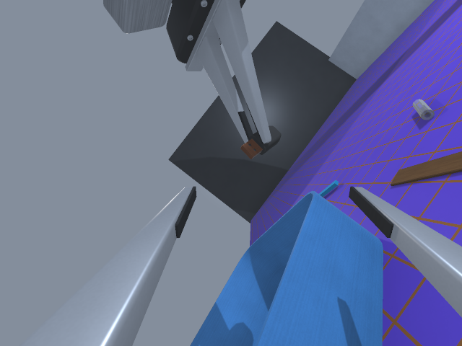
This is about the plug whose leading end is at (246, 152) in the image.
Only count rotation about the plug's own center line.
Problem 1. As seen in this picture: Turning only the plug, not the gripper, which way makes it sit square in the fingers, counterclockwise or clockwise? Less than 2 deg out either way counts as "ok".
clockwise
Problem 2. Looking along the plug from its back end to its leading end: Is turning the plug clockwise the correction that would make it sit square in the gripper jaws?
no
